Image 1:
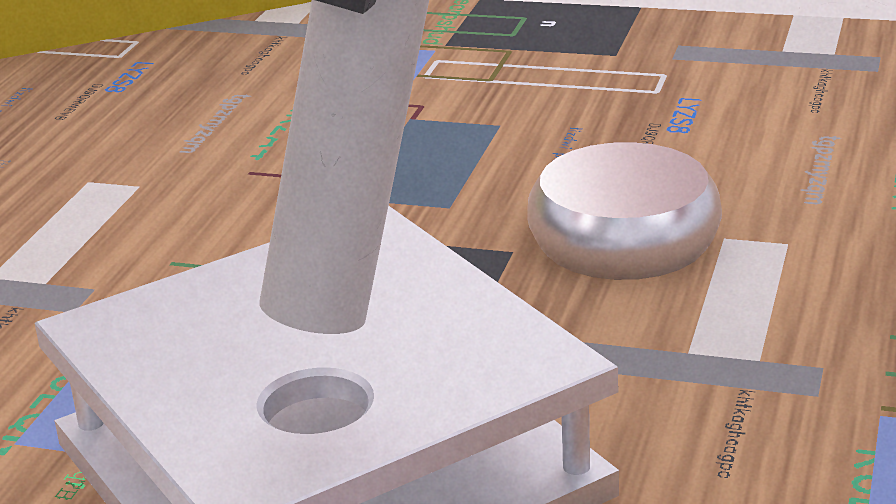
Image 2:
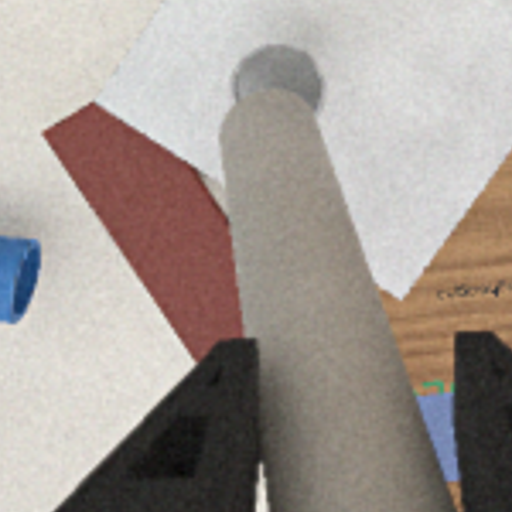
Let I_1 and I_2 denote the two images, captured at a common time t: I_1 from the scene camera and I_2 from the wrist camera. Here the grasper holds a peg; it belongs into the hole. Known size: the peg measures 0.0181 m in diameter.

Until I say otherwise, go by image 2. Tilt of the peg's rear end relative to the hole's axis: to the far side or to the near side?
Far side
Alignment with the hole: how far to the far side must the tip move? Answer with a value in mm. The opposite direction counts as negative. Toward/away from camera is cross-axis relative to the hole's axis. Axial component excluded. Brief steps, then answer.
Image 2: tip at (268, 133), hole at (277, 91)
Image 1: tip at (312, 310), hole at (315, 399)
Let g be the gap along the axis, d the offset away from image 2's camera, and s the offset to the right in image 2
s ≈ 0.4 mm
In image 2 it looks 7.5 mm out along the axis: 0.34 g + 0.94 d = 7.5
In image 1 it looks 14.8 mm out along the axis: 0.83 g - 0.39 d + 0.39 s = 14.8
Solving: g = 18.3 mm, d = 1.4 mm
Answer: -1.4
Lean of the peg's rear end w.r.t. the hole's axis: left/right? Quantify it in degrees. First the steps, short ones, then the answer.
Tip at (268, 133)
50 mm back along its center line: (321, 351)
If it were straight, that would be at (225, 296)
The difference has a component of 108.6 px right
At about 8.14 px/mm, that's 108.6 / 8.14 = 13.3 mm
Its rear end leans asin(13.3 / 50) = 15° that way, so its tip points left
Answer: 15° right
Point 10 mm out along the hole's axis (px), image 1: (309, 350)
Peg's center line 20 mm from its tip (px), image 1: (333, 199)
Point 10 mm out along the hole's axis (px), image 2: (272, 109)
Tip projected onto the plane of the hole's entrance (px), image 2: (277, 98)
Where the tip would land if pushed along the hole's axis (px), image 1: (322, 401)
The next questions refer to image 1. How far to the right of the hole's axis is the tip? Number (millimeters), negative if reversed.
1.3
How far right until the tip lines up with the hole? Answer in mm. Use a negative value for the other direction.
-1.3
